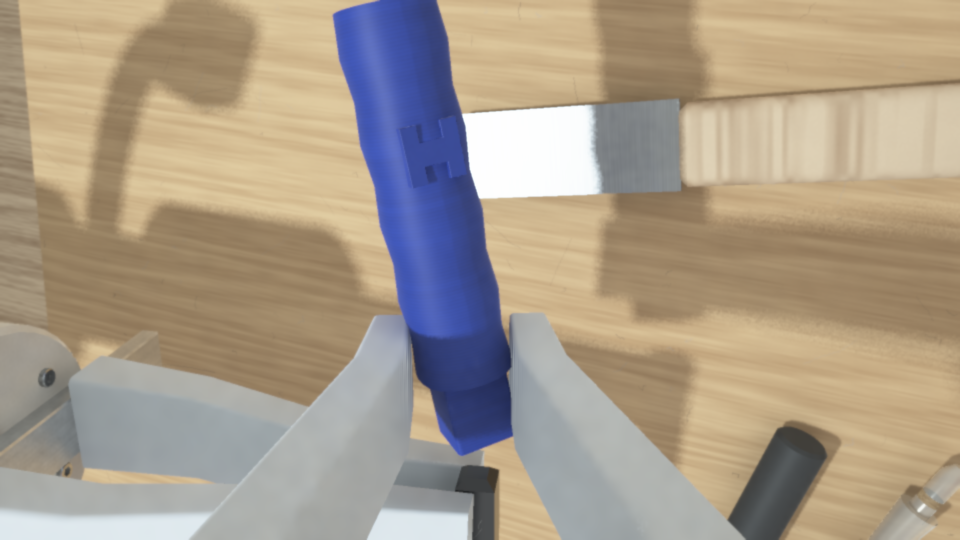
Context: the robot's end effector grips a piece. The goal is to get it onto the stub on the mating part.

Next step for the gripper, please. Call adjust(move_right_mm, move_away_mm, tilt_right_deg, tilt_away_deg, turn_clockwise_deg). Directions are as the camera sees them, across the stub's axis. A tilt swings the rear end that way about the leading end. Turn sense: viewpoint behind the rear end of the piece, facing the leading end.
adjust(-0.3, -1.9, 11, -3, 31)

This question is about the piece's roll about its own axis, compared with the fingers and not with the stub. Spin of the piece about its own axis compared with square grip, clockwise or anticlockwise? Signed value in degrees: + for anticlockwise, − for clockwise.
20.0

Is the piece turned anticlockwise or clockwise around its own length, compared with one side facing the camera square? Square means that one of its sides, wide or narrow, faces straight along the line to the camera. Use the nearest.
Anticlockwise

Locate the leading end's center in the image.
[478, 432]

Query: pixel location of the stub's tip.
[477, 472]

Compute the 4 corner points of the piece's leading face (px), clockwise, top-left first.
[438, 431], [495, 409], [520, 434], [460, 457]

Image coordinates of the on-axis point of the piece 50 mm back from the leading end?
[430, 215]

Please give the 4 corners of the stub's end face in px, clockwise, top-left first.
[468, 464], [489, 466], [486, 479], [465, 477]

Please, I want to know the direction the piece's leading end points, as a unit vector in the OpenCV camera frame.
[0.20, 0.94, 0.29]

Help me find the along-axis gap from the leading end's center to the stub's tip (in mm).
9 mm

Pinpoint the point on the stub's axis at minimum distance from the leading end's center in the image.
[477, 437]

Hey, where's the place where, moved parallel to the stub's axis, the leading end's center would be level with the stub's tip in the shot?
[479, 467]

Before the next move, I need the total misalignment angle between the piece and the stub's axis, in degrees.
11.5 deg
